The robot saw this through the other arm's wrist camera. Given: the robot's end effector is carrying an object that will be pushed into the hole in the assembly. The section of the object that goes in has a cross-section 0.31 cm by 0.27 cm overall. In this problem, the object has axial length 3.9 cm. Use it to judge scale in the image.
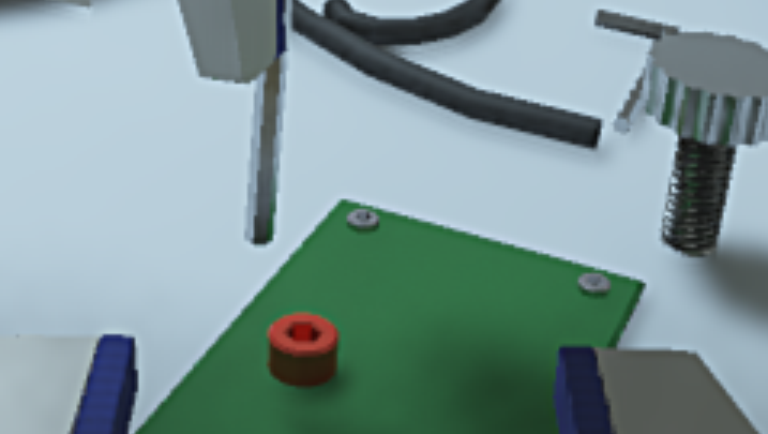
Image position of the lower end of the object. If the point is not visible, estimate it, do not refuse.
(258, 240)
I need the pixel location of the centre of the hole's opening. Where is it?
(304, 331)
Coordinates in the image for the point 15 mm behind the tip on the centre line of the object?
(268, 105)
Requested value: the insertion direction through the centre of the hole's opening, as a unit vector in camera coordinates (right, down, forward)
[-0.05, 0.83, 0.55]
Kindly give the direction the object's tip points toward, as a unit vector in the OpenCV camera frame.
[-0.09, 0.90, 0.43]
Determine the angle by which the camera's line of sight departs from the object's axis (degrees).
65°
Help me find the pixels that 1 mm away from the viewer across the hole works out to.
5.3
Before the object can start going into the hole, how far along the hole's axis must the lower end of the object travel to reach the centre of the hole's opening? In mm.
12 mm
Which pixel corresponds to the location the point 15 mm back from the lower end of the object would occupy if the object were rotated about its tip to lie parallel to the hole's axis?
(263, 113)
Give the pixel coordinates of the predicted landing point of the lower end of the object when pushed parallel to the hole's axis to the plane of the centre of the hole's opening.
(255, 336)
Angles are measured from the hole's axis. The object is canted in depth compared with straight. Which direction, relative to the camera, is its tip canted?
Toward the camera
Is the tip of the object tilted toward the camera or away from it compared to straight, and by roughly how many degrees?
Toward the camera, 8°
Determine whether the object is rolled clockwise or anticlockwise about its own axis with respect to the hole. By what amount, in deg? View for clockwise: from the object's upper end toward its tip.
Unclear from this view: somewhere between 15° clockwise and 32° anticlockwise. A closer look or another angle would help.
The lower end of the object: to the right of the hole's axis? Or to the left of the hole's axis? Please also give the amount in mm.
left, 5 mm
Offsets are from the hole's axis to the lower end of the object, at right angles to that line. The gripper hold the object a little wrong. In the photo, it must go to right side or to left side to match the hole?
Right side
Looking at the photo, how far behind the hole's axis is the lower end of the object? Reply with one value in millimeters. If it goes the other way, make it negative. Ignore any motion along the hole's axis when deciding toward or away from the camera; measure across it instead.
-1
